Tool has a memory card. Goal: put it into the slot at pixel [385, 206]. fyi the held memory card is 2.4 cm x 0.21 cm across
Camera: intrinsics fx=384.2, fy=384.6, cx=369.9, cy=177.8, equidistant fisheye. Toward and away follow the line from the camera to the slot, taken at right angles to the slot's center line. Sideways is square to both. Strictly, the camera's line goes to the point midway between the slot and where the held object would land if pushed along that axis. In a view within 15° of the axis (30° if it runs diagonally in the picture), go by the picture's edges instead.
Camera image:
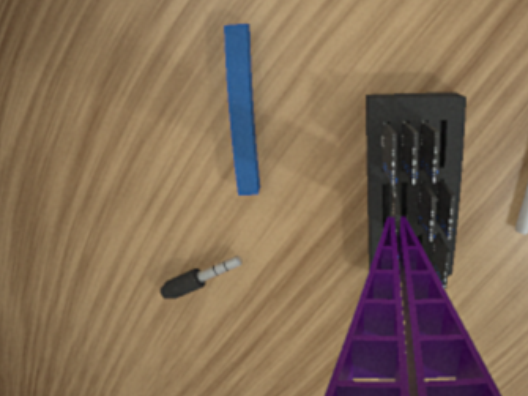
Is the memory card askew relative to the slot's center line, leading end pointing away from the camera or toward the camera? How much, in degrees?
away, 4.1°

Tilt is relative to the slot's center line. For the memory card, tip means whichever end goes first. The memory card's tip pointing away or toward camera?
away

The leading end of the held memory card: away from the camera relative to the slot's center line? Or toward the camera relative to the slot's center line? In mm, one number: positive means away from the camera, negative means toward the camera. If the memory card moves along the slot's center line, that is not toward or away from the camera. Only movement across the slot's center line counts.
2
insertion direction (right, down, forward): [-0.15, -0.36, 0.92]
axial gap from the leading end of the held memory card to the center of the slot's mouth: 2 mm

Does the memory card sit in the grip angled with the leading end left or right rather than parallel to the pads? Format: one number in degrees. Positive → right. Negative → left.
0.0
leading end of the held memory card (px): (394, 208)
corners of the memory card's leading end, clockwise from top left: (392, 186), (397, 186), (395, 228), (391, 228)
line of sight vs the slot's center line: 27.9°

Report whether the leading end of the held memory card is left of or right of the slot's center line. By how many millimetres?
right, 4 mm
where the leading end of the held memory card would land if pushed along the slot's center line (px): (393, 206)

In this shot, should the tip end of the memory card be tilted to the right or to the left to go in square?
It should be tilted to the left.

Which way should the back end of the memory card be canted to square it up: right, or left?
It should be canted right.
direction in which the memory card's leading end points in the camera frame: [0.02, -0.36, 0.93]
